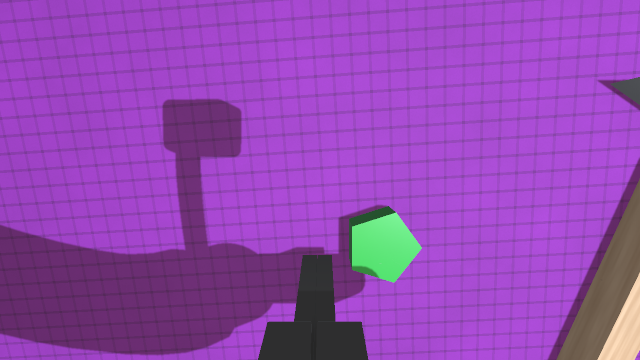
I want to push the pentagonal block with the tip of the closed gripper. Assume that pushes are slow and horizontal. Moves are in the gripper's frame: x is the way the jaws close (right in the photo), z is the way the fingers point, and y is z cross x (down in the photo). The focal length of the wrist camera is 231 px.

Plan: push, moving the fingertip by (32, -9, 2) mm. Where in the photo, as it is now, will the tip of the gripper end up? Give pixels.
(367, 248)

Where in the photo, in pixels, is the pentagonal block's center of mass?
(379, 242)

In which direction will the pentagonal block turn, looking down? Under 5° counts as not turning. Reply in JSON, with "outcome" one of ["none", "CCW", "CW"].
{"outcome": "none"}

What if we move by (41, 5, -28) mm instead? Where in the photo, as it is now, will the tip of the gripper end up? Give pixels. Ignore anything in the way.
(392, 304)

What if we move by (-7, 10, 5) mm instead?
(307, 270)

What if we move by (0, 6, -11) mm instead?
(317, 282)

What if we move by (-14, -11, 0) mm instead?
(295, 248)
